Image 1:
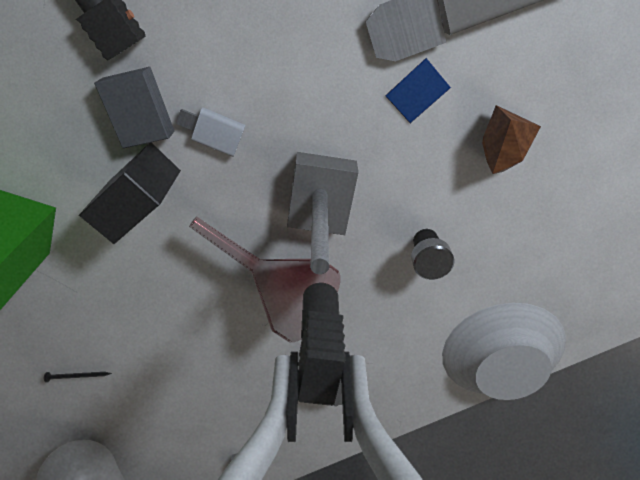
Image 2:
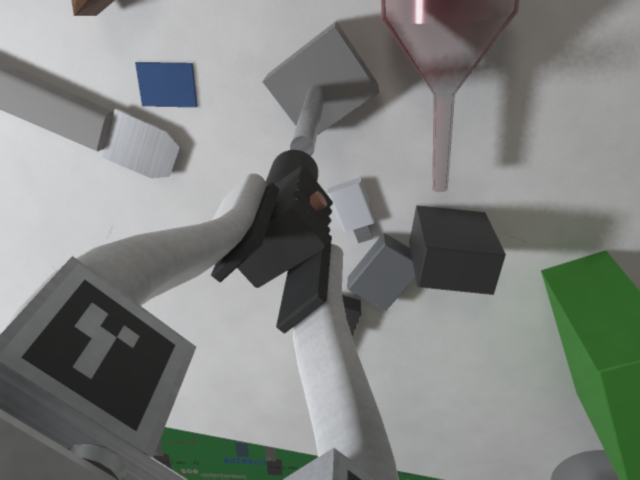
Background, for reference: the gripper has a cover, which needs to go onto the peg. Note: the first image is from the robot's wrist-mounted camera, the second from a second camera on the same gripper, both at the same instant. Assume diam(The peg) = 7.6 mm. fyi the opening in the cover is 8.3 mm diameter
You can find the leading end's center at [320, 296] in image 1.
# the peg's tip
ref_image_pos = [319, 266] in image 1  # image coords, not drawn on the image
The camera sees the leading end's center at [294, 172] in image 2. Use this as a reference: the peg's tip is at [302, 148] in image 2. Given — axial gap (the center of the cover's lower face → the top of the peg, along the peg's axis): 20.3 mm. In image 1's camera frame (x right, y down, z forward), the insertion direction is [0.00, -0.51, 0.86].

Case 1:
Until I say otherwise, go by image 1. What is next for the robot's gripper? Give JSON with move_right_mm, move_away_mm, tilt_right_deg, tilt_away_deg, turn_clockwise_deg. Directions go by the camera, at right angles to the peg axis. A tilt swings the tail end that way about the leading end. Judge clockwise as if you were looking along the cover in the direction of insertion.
{"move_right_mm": -0.3, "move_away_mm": 0.0, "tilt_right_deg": 0, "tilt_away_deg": 0, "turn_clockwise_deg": 0}
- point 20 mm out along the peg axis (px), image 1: [319, 296]
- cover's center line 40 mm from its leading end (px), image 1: [320, 376]
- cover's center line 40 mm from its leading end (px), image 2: [275, 243]
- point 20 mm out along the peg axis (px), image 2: [295, 172]
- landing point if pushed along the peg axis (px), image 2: [301, 147]
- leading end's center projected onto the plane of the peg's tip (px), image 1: [320, 266]
